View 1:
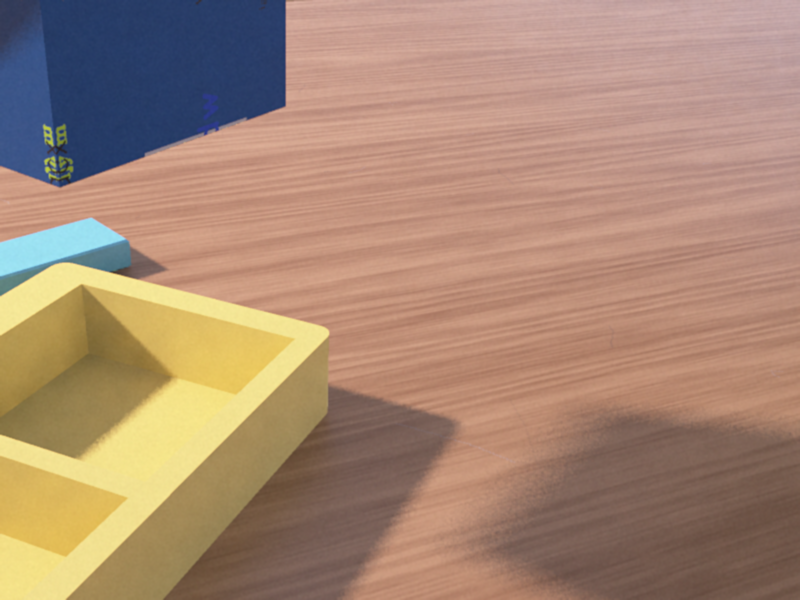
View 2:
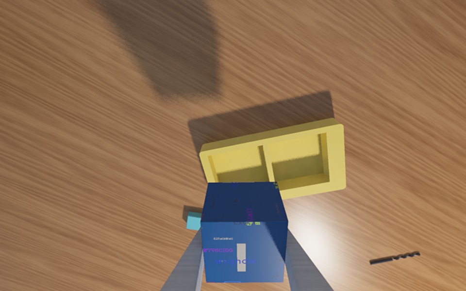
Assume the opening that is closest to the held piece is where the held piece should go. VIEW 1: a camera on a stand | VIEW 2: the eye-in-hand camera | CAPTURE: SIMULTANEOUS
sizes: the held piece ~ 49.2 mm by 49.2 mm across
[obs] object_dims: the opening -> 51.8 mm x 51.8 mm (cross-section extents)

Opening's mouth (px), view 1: (108, 368)
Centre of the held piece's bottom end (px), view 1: (77, 110)
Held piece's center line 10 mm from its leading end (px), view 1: (71, 50)
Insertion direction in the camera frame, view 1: [-0.05, 0.88, 0.47]
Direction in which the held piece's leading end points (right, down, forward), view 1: [-0.05, 0.88, 0.47]
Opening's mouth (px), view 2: (240, 174)
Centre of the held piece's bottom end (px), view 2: (242, 209)
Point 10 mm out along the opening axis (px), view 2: (240, 180)
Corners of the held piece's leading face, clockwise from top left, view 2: (208, 182), (276, 181), (273, 234), (212, 234)
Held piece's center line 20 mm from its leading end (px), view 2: (243, 228)
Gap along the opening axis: 50.1 mm
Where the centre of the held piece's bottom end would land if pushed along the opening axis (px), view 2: (241, 176)
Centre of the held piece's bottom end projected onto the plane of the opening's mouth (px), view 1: (101, 366)
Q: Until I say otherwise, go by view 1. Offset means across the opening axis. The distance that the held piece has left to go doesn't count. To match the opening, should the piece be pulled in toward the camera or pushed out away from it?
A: Pulled in
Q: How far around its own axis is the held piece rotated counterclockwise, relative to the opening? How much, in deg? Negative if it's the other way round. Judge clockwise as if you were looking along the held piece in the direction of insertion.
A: -11
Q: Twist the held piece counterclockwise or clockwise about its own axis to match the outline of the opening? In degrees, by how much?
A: 11° counterclockwise
